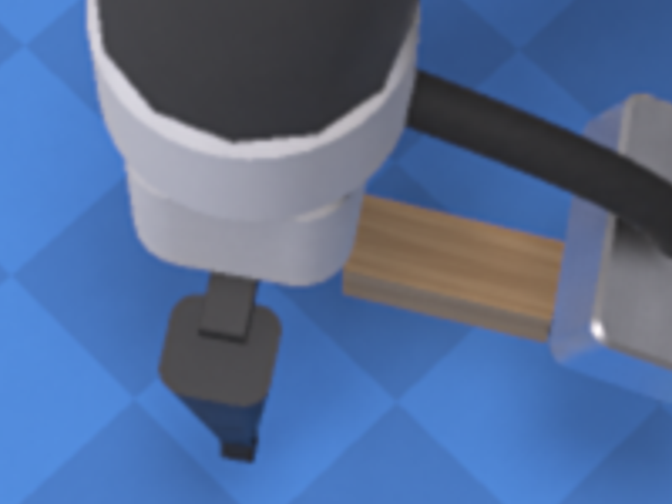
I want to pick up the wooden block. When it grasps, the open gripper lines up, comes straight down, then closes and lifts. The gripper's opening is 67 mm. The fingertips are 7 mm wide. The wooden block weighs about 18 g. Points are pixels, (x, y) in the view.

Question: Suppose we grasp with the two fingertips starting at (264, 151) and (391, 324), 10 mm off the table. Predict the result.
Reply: A finger catches its edge, and pushes it aside.
